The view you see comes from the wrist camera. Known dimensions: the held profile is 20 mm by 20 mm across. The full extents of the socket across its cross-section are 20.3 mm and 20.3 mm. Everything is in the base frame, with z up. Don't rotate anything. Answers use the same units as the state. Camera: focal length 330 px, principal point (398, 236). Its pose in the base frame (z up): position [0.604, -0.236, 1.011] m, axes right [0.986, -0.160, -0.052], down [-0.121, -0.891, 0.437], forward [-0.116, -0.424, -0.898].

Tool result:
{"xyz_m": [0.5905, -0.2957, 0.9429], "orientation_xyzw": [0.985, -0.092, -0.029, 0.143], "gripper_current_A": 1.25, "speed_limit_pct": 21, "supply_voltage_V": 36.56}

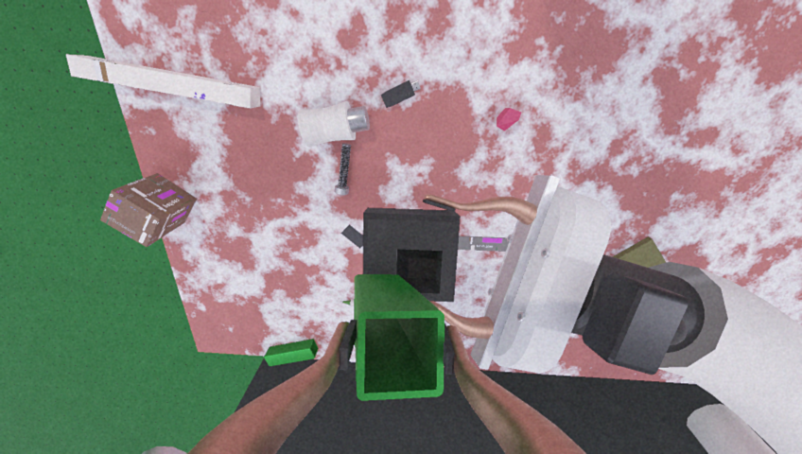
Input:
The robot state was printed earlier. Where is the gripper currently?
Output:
[0.5905, -0.2957, 0.9429]
